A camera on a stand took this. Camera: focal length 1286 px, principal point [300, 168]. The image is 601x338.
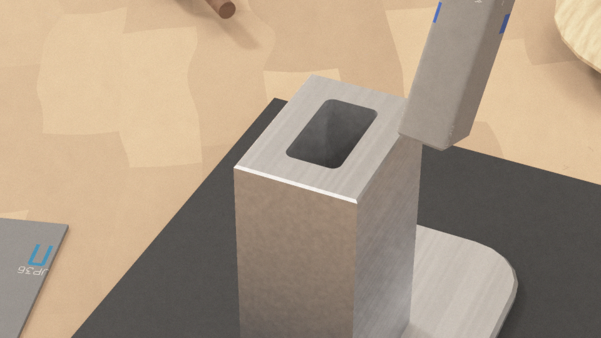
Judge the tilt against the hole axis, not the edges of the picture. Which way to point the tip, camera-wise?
Away from the camera.
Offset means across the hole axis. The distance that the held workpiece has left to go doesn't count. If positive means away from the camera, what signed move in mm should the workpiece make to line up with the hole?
+4.8 mm
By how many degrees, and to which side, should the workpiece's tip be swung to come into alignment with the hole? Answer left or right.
15 degrees, right
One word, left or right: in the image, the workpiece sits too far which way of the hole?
right
